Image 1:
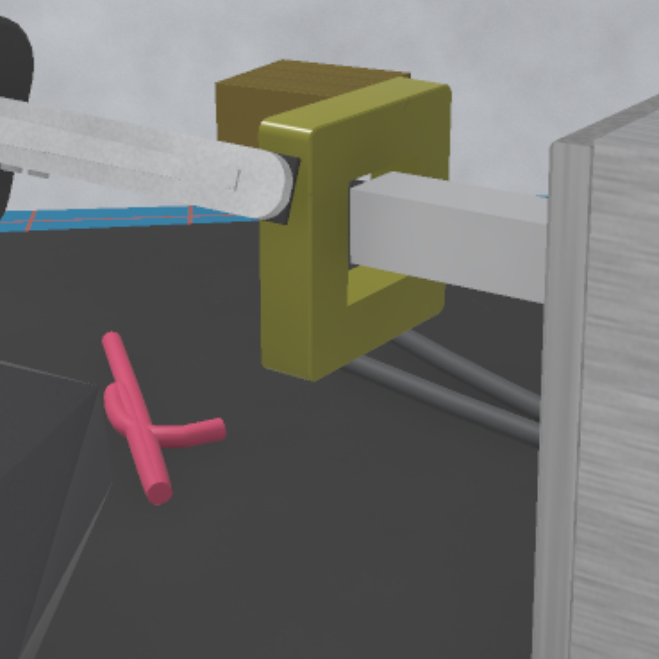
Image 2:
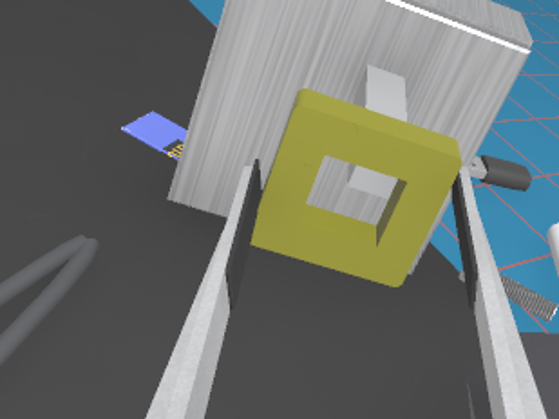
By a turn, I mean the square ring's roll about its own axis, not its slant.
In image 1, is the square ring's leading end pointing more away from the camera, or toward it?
Toward

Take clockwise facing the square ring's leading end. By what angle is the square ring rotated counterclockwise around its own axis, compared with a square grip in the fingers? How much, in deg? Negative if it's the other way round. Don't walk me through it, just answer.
21

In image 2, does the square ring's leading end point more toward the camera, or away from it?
Away
